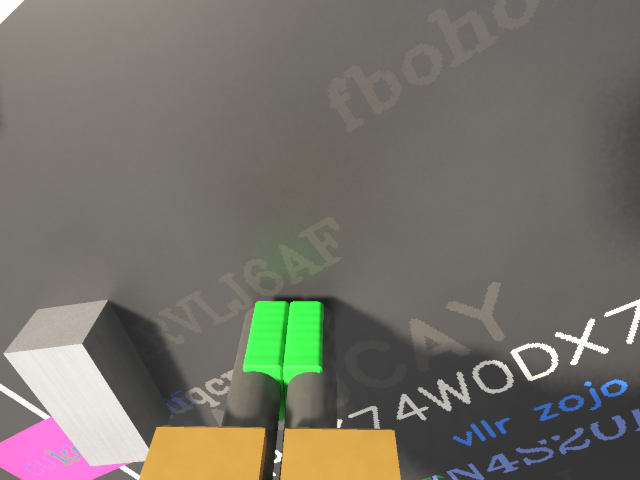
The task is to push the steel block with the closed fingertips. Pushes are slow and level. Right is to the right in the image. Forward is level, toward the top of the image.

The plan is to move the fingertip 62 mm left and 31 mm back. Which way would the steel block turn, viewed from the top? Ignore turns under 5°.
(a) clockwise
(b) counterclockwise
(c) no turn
a

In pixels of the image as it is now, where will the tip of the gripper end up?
(97, 397)

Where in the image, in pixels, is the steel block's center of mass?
(98, 387)

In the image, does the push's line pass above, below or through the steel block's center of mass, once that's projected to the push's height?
Below it

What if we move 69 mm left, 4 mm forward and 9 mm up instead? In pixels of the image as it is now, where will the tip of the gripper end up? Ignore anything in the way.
(23, 337)
